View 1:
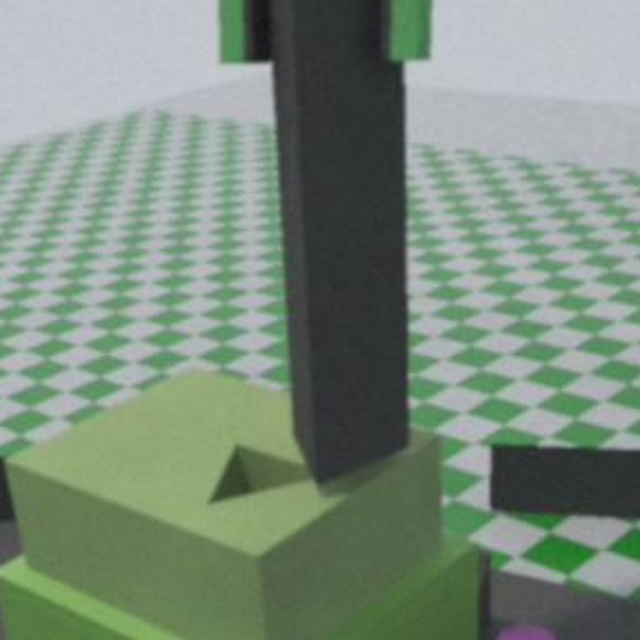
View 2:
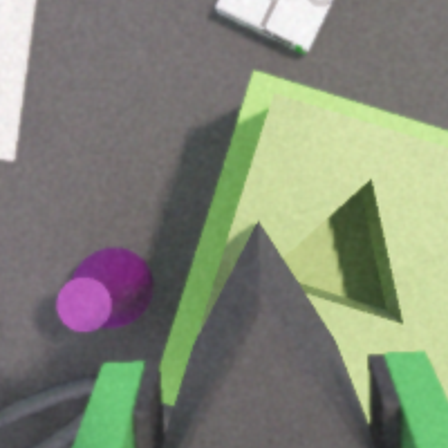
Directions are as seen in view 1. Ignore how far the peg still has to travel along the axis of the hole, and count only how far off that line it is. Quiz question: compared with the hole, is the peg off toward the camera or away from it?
Away from it
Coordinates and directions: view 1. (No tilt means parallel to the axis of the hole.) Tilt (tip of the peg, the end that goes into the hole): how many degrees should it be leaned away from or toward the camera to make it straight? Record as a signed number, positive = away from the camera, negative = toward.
3°
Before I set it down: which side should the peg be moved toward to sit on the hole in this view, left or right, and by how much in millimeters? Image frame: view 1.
Left, 17 millimeters
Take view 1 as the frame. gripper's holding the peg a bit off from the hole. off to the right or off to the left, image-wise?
to the right
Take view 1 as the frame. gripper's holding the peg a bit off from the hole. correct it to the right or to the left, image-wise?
to the left
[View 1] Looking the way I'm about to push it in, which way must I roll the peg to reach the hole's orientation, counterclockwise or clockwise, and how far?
Clockwise, 20°.
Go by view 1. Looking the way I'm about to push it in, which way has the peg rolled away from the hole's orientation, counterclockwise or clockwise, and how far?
Counterclockwise, 20°.
